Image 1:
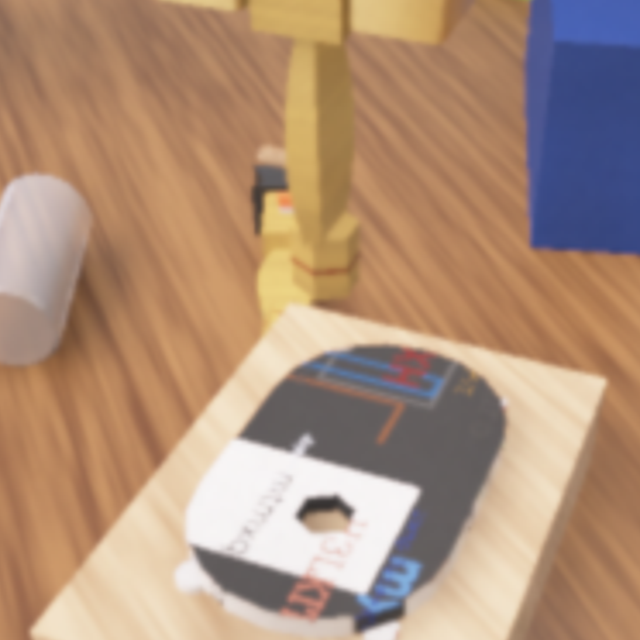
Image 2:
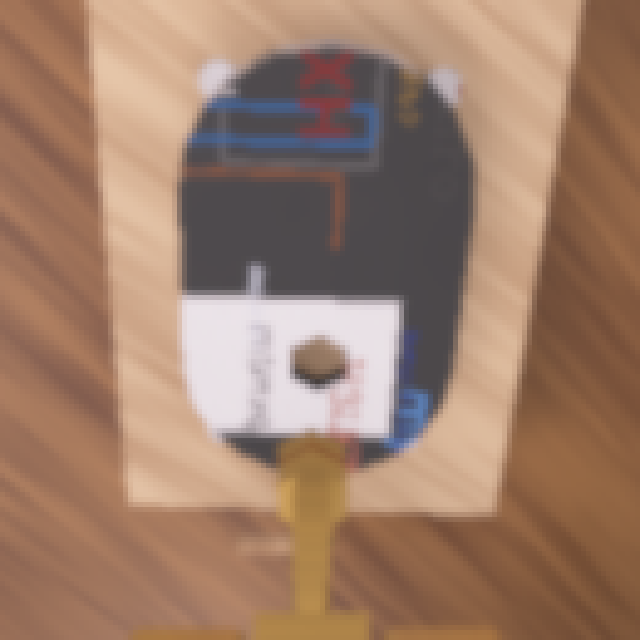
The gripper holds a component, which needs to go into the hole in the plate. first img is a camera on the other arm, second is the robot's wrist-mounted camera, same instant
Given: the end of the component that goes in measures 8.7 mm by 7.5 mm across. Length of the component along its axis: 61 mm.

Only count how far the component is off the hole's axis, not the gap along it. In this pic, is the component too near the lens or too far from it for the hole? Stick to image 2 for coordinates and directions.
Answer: Too near
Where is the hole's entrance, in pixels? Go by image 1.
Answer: (325, 513)
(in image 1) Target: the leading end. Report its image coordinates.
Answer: (327, 282)
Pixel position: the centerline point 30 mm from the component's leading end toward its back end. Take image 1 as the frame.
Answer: (317, 43)
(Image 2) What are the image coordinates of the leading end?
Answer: (311, 458)
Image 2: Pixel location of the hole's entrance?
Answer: (318, 363)
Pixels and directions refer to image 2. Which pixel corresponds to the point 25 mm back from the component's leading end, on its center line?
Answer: (311, 603)
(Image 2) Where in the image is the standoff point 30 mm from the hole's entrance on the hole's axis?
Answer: (320, 479)
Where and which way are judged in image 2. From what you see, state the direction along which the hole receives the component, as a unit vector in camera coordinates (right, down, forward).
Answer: [0.00, -0.57, 0.82]
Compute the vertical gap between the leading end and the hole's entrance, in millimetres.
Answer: 35 mm
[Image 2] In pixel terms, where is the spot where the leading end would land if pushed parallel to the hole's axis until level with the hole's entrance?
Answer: (311, 321)
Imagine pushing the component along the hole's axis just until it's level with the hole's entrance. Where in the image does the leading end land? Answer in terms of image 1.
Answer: (334, 482)
